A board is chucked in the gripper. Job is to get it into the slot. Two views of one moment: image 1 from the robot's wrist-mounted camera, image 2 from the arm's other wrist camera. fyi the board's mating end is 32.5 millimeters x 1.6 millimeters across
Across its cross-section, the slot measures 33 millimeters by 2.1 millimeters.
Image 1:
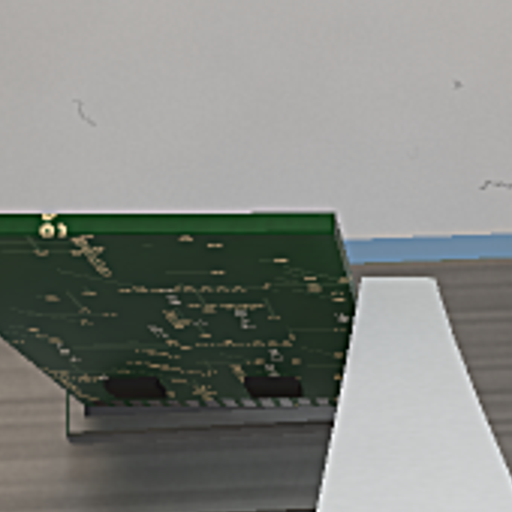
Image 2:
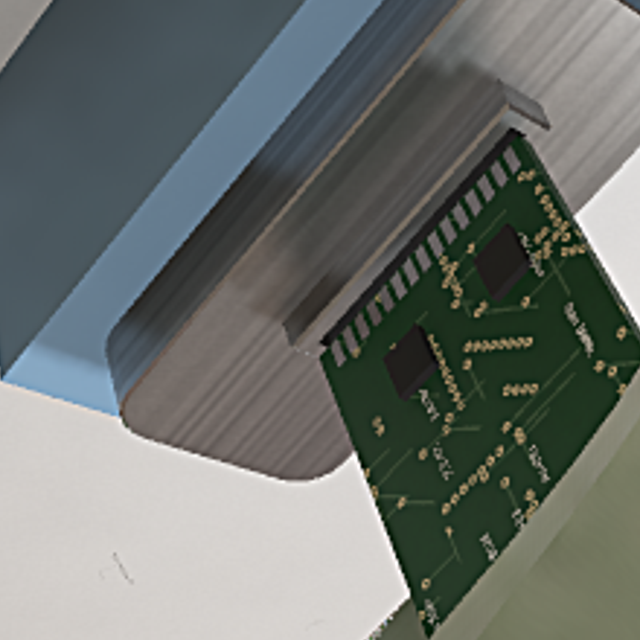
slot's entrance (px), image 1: (236, 400)
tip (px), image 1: (235, 399)
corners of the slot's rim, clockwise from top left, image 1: (83, 398), (386, 384), (387, 403), (83, 417)
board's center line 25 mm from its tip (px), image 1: (199, 350)
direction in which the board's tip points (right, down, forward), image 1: [0.02, 0.24, 0.97]
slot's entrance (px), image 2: (419, 242)
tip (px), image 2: (421, 251)
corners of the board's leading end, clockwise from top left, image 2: (518, 133), (529, 141), (330, 362), (318, 356)
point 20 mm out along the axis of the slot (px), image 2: (471, 375)
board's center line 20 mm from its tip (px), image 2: (478, 369)
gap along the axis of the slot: 2 mm
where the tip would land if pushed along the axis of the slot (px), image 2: (417, 241)
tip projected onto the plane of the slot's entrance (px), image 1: (236, 402)
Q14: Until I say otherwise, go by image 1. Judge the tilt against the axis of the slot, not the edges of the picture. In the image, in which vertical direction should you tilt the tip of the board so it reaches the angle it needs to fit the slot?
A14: Down
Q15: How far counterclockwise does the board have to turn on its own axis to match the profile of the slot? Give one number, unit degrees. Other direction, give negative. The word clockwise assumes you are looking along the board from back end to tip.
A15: 3.5
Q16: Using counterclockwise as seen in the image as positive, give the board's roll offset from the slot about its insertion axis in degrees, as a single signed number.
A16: -3.5
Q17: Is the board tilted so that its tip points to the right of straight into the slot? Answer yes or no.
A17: yes
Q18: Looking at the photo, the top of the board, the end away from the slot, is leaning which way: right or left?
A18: left
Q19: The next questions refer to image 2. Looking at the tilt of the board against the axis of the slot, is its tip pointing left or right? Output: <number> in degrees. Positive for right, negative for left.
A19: -2.5
